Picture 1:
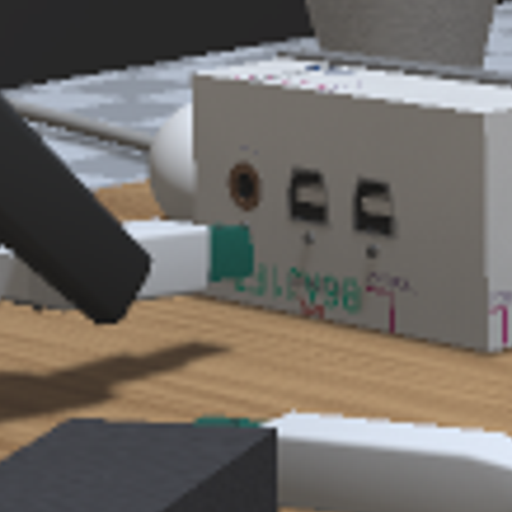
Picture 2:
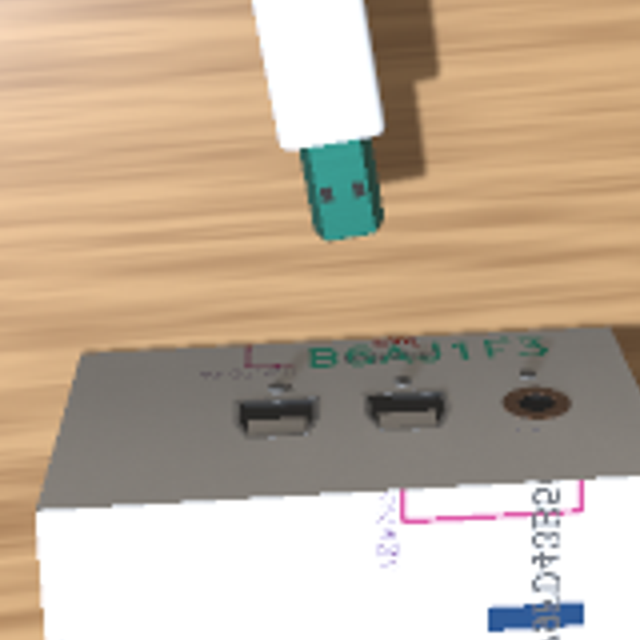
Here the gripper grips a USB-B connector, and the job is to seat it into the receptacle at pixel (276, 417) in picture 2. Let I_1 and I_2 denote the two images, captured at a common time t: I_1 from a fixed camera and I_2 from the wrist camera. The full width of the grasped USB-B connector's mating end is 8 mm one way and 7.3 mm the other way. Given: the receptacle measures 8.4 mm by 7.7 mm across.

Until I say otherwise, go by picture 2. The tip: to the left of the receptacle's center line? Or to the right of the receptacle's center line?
Right
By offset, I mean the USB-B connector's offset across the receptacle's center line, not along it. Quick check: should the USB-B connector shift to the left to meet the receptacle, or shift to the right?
It should shift to the left.
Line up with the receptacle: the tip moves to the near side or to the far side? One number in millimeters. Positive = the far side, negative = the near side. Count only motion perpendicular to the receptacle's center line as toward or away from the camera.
-4.5
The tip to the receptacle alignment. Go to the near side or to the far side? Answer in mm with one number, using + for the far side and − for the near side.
-4.5
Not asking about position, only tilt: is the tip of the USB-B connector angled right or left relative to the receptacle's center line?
Right
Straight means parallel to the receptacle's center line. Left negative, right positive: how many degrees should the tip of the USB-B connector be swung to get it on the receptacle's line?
-8°
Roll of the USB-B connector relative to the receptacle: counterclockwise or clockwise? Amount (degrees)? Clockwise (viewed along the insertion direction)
0°
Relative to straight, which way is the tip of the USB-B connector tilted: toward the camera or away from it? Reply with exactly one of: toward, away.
away
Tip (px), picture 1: (234, 249)
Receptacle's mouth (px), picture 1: (373, 207)
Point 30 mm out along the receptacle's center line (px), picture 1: (226, 236)
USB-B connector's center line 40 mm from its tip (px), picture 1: (52, 271)
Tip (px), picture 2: (349, 224)
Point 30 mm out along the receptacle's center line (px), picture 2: (266, 161)
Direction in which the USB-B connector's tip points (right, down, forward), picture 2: [0.15, 0.94, 0.31]
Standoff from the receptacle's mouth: 20.7 mm
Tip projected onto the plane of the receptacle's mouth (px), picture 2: (354, 394)
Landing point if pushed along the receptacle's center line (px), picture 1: (334, 229)
